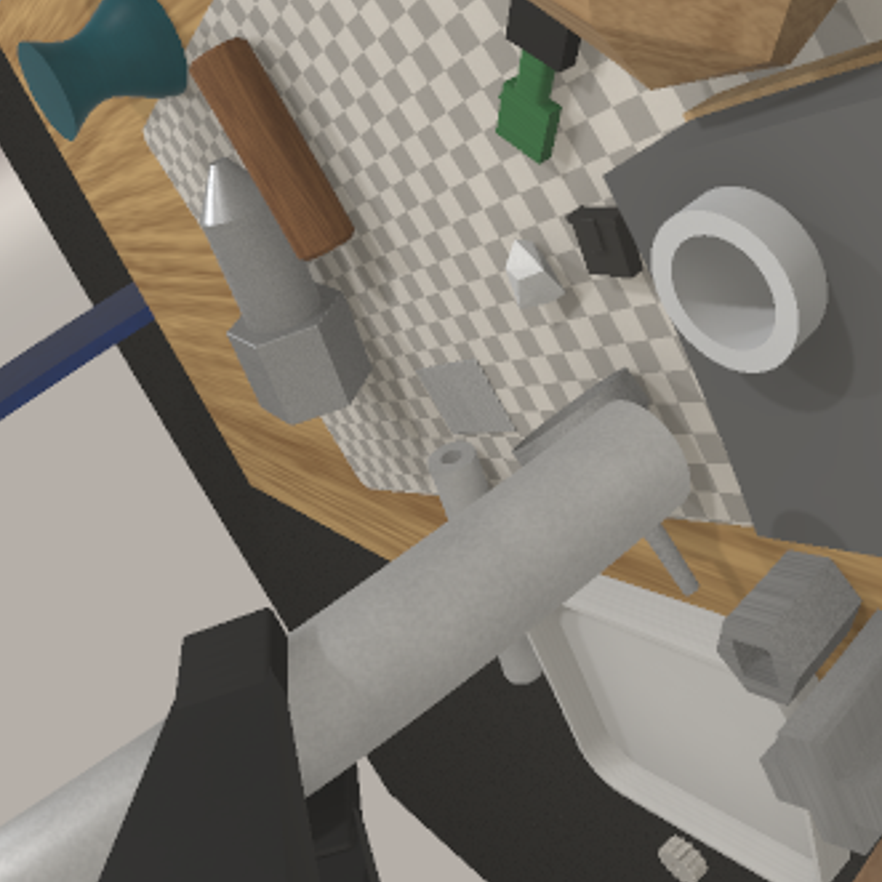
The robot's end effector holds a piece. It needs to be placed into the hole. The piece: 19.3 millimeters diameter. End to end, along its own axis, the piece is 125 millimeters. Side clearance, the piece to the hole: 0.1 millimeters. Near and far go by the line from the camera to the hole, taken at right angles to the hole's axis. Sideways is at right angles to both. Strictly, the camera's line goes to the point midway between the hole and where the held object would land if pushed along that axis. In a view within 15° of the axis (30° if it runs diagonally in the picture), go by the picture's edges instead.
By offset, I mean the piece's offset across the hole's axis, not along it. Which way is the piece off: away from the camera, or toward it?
away
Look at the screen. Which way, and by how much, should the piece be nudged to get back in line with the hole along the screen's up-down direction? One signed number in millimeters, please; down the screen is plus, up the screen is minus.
-10.5 mm
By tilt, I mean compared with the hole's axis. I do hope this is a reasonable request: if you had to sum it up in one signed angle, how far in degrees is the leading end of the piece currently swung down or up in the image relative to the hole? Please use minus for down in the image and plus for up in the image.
-2.4°
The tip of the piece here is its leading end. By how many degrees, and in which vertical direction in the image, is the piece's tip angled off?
2.4° down
